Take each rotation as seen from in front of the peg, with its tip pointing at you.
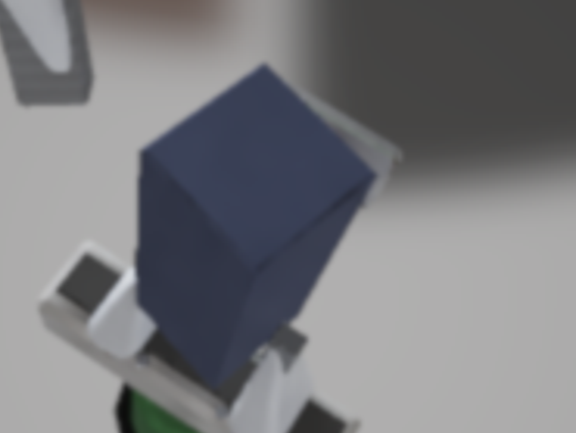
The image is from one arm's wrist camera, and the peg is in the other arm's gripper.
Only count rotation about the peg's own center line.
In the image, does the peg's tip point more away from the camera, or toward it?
Toward
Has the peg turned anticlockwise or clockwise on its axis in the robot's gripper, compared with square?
Clockwise
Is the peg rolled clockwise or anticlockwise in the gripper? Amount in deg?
15° clockwise
